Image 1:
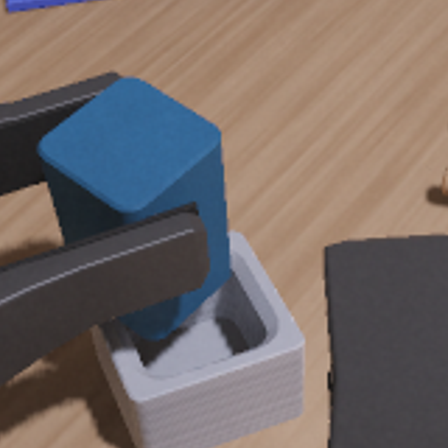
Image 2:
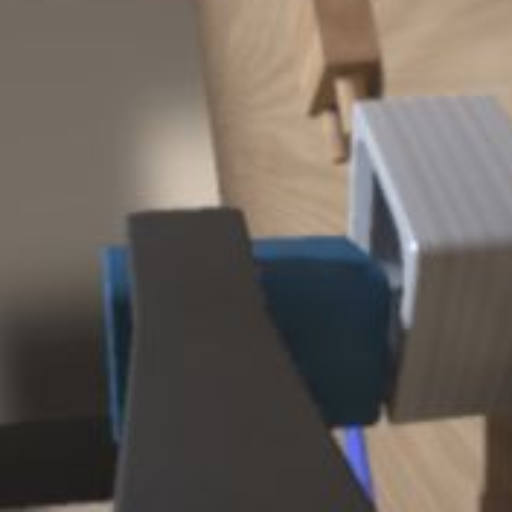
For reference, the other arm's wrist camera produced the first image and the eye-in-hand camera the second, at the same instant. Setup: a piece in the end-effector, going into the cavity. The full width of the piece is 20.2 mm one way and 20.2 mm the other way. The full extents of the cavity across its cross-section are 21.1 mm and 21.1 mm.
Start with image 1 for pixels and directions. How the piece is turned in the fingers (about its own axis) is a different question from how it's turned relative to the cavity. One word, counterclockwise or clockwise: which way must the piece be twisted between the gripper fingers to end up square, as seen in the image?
clockwise

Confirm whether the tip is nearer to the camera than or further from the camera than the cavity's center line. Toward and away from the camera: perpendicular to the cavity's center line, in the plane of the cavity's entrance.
Further

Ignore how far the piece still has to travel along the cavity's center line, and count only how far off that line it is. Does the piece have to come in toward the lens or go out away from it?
in

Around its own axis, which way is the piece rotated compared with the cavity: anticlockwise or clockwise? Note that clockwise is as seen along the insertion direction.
Anticlockwise

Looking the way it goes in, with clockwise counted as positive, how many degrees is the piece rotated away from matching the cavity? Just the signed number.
-26

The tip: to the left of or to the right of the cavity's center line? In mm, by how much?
5 mm left

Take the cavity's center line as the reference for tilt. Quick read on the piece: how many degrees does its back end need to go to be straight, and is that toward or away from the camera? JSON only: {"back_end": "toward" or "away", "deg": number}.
{"back_end": "away", "deg": 7}

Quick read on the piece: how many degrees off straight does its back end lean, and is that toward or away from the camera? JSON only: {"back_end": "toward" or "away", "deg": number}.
{"back_end": "toward", "deg": 7}

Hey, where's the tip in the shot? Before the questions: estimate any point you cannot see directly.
(154, 277)

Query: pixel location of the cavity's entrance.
(189, 309)

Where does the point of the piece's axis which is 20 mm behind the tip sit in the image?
(139, 196)

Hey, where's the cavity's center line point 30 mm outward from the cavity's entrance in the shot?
(171, 164)

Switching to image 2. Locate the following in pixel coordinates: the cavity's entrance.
(374, 263)

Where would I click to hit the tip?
(363, 327)

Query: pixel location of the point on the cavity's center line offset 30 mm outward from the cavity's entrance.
(131, 289)

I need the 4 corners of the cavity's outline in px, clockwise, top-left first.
(358, 142), (402, 256), (386, 385), (353, 268)

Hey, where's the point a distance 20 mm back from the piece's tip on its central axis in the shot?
(206, 335)

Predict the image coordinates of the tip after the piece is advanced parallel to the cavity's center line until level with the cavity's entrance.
(376, 325)

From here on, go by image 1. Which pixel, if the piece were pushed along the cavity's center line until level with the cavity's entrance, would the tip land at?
(155, 284)
